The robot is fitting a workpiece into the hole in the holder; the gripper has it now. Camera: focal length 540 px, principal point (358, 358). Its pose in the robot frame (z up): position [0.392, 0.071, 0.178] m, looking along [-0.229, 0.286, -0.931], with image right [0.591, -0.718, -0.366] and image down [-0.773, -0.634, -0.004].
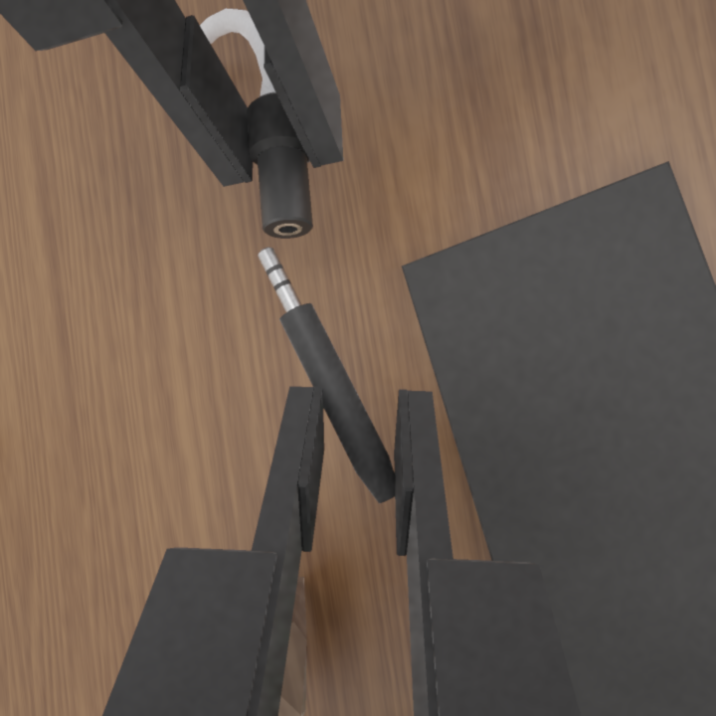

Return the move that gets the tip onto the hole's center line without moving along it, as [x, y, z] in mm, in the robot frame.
[3.5, -3.4, -1.4]
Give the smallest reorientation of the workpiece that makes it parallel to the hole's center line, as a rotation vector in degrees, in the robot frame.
[-10, 6, -18]
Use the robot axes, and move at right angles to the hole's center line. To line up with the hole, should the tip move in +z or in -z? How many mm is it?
1 mm -z
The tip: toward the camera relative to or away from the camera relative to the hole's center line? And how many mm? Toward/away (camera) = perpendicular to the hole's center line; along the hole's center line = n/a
1 mm away
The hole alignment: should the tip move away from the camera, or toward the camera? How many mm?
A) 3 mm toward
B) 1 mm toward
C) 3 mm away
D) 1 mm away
B
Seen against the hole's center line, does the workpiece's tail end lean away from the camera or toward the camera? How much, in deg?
1° away
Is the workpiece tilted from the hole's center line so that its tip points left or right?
left
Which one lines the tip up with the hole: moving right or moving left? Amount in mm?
5 mm right
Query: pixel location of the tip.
(264, 250)
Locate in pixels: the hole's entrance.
(288, 229)
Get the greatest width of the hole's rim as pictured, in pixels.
19
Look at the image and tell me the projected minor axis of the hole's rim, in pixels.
8
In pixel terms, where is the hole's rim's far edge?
(288, 233)
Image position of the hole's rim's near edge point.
(287, 225)
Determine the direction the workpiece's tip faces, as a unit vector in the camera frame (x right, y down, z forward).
[-0.45, -0.89, 0.09]
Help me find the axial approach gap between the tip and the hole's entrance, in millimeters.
4
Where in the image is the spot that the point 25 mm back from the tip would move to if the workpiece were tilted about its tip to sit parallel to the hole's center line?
(273, 373)
